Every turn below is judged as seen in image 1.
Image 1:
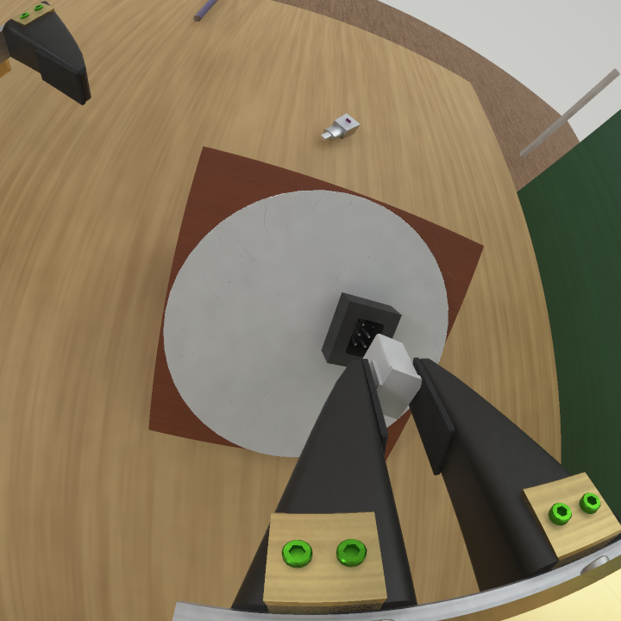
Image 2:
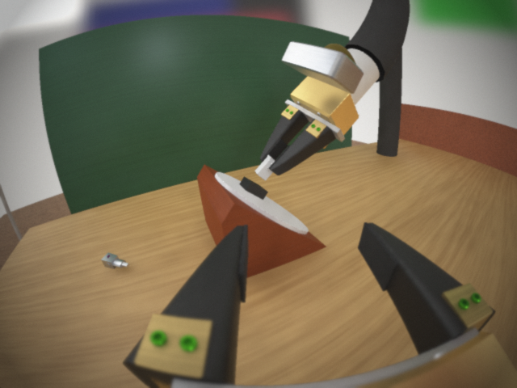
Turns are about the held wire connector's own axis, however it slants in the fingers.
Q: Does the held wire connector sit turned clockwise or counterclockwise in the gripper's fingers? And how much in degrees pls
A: clockwise, 24°
